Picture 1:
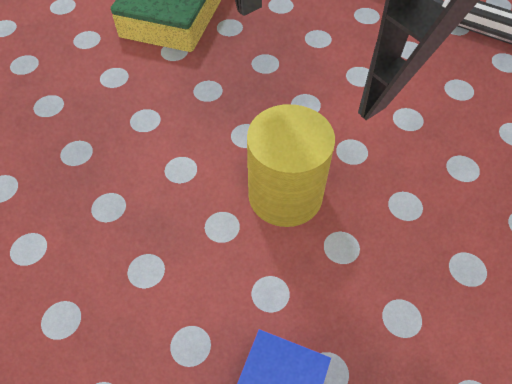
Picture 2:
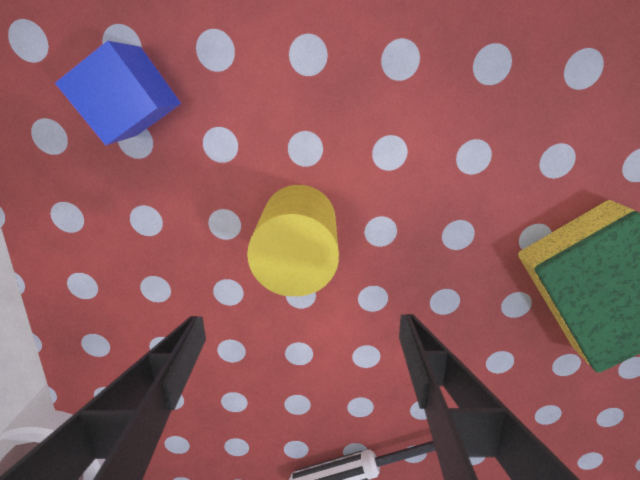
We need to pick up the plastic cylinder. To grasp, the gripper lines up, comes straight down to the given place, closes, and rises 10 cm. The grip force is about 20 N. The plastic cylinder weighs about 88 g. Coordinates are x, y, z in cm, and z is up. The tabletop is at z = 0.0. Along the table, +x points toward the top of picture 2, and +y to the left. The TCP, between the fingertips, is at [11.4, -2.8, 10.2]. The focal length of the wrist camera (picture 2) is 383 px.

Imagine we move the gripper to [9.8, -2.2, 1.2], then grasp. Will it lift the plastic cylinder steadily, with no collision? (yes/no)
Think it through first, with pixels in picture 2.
Open fingertips: [237, 266] and [362, 264]
Their height above the table: 1.2 cm
Way in: clear.
The fingers overlap it by 4.4 cm from their tips.
They meet a corner or a slope.
That's too steep for friction to hold.
Answer: no

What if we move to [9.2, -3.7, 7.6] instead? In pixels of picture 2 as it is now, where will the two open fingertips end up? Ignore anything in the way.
[241, 333] and [404, 332]

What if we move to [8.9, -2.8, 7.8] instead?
[224, 340] and [386, 339]

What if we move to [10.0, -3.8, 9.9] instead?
[232, 350] and [418, 348]

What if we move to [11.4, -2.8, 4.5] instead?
[233, 266] and [379, 264]
